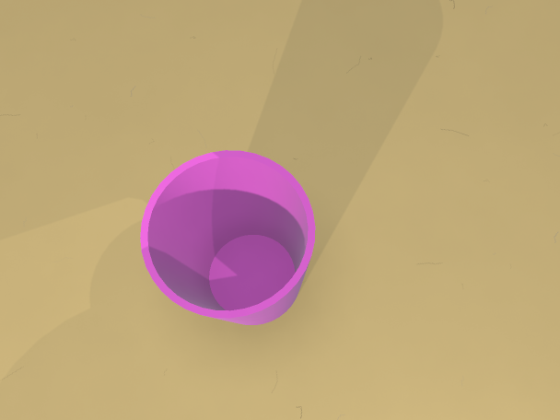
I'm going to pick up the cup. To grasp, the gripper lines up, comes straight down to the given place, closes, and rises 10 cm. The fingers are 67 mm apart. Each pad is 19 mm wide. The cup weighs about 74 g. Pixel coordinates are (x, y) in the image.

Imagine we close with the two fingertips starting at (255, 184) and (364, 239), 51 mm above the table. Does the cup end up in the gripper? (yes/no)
no
